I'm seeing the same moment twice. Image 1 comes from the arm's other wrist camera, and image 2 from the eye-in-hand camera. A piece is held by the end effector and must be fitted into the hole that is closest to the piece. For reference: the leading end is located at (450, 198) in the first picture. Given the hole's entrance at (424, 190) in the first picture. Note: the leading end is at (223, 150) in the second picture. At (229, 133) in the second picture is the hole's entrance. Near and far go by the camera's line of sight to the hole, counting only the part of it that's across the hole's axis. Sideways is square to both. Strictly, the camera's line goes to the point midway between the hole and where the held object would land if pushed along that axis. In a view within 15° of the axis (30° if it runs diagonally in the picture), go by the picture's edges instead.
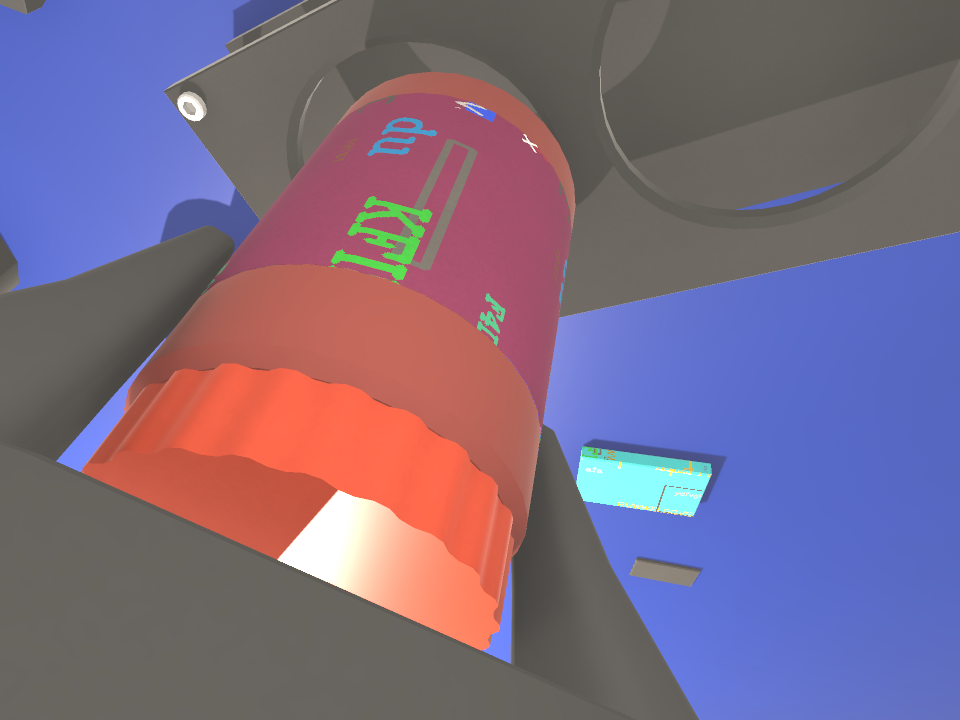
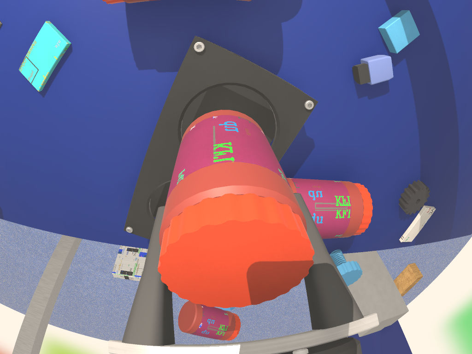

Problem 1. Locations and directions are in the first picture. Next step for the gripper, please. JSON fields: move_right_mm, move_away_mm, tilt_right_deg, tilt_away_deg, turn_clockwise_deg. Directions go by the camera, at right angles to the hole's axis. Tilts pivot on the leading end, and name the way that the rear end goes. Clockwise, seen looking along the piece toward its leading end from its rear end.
{"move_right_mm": -6.4, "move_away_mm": 7.0, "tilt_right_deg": 0, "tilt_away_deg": 0, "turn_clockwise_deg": 0}
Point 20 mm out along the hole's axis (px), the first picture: (403, 234)
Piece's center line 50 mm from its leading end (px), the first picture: (390, 339)
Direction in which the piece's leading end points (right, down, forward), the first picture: [0.19, -0.70, 0.69]
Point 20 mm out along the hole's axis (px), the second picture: (231, 146)
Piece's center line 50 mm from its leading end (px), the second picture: (228, 195)
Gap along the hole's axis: 0.90 cm
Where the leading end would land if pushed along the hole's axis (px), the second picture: (223, 144)
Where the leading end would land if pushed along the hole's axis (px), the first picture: (458, 179)
